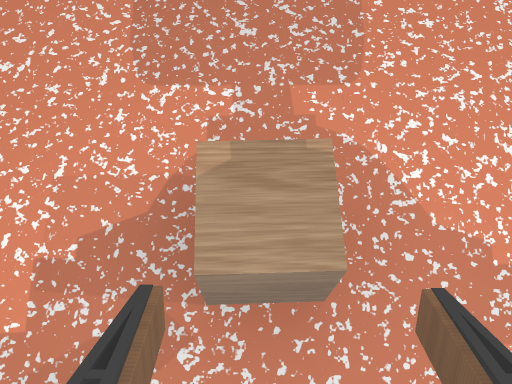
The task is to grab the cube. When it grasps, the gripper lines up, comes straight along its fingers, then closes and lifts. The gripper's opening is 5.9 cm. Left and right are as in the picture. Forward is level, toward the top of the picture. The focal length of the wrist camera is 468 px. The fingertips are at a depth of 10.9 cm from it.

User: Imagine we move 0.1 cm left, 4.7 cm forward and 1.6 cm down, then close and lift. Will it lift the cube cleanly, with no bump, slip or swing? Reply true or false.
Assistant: true

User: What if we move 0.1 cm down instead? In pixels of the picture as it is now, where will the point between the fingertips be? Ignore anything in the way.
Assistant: (291, 309)

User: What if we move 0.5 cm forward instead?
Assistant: (290, 288)

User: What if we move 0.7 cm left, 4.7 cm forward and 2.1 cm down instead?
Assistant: (257, 168)
